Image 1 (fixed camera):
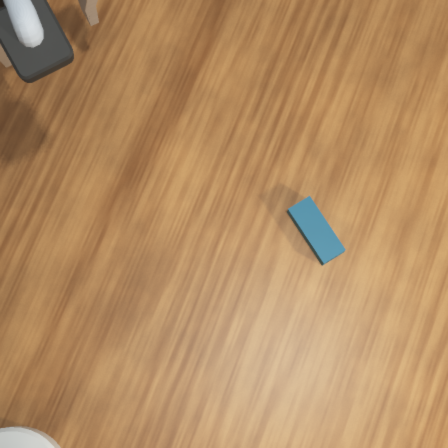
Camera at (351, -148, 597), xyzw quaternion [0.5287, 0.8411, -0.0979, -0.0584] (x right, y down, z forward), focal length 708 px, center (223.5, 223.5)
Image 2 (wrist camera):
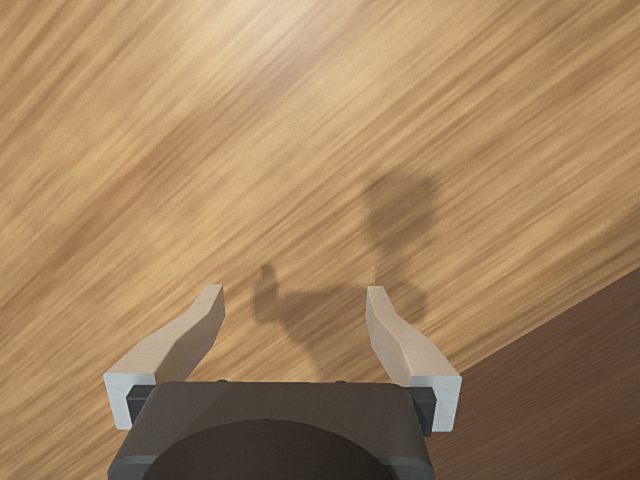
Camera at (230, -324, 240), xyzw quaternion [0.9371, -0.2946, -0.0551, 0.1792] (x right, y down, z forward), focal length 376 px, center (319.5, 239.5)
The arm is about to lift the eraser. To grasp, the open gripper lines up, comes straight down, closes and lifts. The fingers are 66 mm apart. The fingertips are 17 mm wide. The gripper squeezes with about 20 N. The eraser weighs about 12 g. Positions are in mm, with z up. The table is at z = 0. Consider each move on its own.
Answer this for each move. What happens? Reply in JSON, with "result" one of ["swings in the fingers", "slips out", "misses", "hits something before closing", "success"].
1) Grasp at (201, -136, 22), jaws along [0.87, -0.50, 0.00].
{"result": "misses"}
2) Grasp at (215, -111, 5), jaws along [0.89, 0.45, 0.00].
{"result": "hits something before closing"}
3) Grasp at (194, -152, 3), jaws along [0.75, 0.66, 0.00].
{"result": "hits something before closing"}
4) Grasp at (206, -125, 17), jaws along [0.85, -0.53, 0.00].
{"result": "misses"}
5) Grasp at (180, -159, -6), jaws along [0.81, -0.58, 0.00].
{"result": "hits something before closing"}
